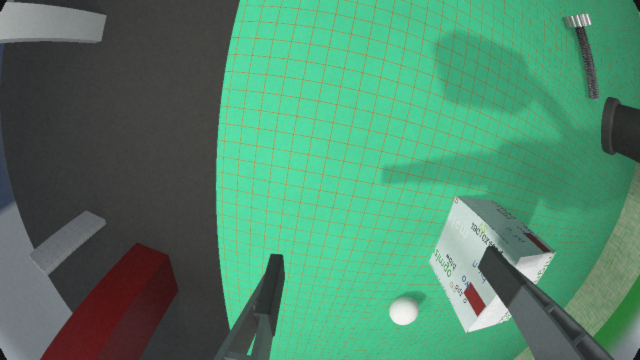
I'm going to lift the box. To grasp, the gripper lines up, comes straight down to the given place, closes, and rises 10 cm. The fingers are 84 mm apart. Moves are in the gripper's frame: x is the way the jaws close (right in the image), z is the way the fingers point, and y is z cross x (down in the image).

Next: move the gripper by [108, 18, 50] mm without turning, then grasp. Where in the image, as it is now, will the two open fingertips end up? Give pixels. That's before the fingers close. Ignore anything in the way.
[459, 229] and [529, 222]

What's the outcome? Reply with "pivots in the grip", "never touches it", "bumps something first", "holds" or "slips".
holds

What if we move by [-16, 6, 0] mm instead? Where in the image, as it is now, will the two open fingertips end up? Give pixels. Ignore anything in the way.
[245, 274] and [449, 272]

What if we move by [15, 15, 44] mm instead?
[323, 234] and [454, 231]

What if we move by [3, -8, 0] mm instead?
[291, 250] and [492, 241]

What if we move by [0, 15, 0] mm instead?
[286, 292] and [469, 280]

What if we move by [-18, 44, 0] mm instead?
[254, 324] and [419, 322]

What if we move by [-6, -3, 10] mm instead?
[271, 241] and [463, 238]

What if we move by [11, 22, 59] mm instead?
[316, 230] and [436, 229]

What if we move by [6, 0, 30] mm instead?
[304, 224] and [460, 222]
